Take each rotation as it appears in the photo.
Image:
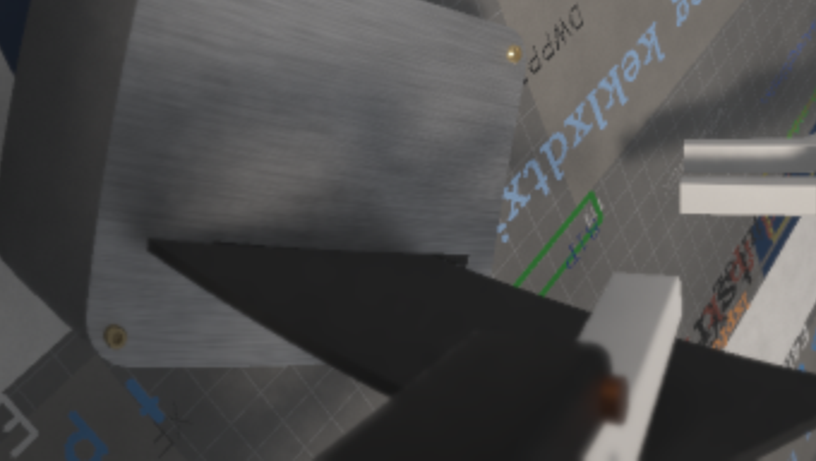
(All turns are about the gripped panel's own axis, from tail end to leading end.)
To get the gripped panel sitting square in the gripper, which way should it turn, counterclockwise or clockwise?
counterclockwise
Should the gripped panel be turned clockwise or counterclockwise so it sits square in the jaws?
counterclockwise
